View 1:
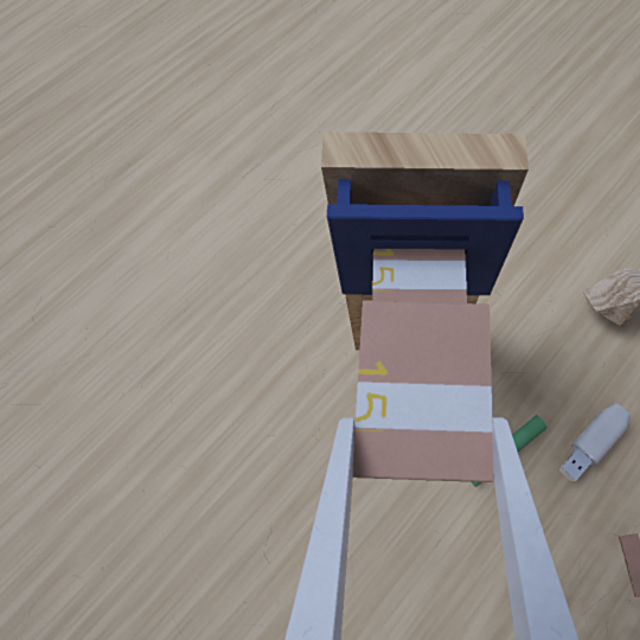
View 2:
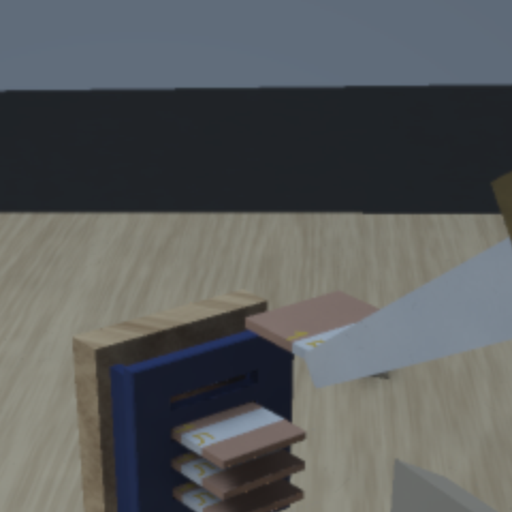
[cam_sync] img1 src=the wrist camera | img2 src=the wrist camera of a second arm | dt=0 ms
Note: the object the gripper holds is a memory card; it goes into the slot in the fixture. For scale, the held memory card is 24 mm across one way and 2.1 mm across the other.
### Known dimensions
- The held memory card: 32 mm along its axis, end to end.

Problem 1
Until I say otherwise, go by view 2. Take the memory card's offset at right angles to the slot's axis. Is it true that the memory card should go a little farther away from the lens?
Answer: Yes

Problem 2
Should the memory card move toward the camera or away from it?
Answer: away

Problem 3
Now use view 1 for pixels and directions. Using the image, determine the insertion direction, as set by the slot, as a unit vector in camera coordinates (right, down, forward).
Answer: [0.00, -0.93, 0.38]

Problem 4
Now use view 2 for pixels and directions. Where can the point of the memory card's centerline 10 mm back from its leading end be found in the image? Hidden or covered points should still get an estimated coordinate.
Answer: [323, 323]

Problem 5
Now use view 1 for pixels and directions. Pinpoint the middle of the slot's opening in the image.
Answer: [420, 238]

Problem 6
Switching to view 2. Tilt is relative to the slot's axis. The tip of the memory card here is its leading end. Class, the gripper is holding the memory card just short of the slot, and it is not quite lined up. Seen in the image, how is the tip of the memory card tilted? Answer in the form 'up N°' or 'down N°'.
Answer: up 2°

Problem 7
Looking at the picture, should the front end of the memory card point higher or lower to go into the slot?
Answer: lower

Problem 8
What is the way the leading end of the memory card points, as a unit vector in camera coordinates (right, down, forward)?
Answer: [-0.52, -0.42, 0.74]

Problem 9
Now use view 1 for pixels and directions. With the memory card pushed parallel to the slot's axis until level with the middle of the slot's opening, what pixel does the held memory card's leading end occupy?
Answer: [423, 177]

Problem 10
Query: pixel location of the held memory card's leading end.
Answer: [425, 303]

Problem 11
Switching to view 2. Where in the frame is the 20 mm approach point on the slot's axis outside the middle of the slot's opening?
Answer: [268, 419]

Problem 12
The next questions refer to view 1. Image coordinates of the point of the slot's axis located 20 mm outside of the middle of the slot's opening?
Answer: [421, 313]

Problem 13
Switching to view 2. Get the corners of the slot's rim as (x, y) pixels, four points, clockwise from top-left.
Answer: [170, 398], [257, 370], [257, 383], [171, 410]

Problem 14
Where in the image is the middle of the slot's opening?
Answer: [215, 390]

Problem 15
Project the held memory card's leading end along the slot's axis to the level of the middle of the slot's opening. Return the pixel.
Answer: [211, 273]

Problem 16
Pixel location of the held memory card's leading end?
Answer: [292, 308]

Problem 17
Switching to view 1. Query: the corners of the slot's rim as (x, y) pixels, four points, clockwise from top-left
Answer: [370, 235], [470, 236], [469, 242], [371, 241]

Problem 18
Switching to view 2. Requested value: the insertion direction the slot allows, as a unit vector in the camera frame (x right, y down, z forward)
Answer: [-0.55, -0.40, 0.73]

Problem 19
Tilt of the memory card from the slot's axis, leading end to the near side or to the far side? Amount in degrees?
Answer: 1° to the far side

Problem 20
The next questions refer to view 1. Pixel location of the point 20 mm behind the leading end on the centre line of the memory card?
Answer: [423, 409]
